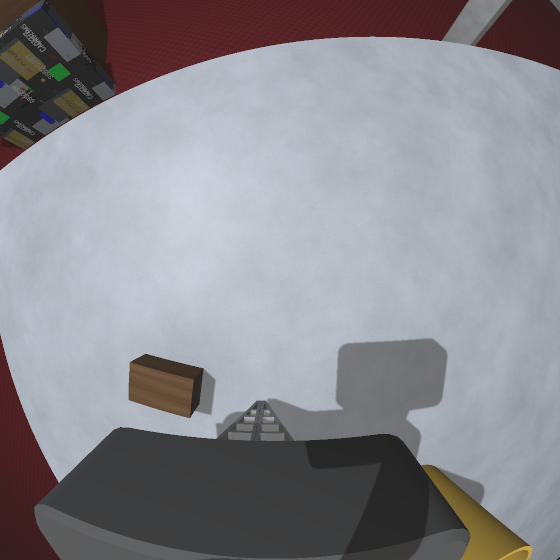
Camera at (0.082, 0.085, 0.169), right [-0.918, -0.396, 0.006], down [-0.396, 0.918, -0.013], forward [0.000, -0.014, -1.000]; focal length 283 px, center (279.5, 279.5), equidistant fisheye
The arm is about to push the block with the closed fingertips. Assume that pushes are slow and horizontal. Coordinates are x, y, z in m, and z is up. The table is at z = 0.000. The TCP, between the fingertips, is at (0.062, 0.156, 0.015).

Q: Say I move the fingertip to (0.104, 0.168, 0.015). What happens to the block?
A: It slides along with almost no turn.

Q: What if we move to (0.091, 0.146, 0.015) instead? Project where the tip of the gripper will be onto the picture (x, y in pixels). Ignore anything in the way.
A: (221, 374)

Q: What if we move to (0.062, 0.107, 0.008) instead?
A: (295, 331)

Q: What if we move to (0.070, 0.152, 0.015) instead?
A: (251, 397)
